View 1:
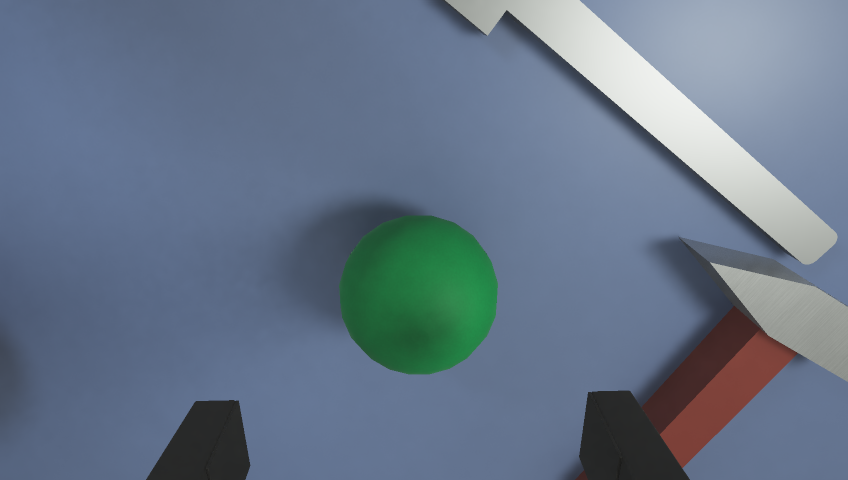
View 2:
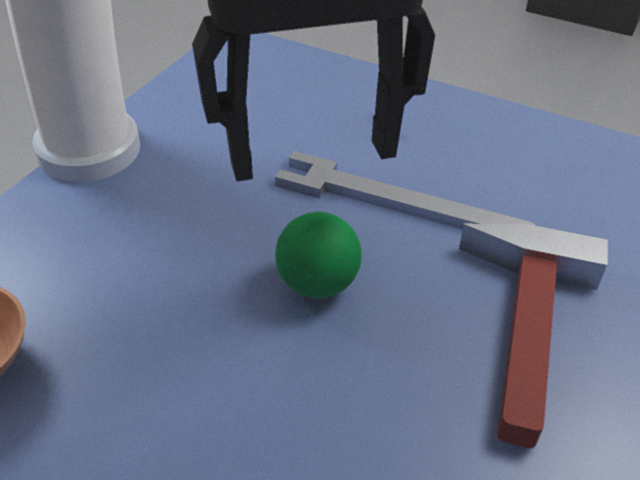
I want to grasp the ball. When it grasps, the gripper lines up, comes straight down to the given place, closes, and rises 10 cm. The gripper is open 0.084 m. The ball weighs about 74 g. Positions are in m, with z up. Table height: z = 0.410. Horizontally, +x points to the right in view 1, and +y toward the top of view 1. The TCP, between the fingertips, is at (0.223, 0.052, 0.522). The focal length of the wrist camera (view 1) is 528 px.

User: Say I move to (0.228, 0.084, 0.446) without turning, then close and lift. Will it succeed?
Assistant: No.

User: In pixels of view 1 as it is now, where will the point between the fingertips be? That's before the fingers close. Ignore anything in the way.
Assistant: (425, 206)

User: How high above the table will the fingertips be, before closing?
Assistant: 0.036 m

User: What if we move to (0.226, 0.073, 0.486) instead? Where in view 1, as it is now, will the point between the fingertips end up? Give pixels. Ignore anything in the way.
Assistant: (423, 286)

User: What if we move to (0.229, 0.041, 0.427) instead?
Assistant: (427, 288)
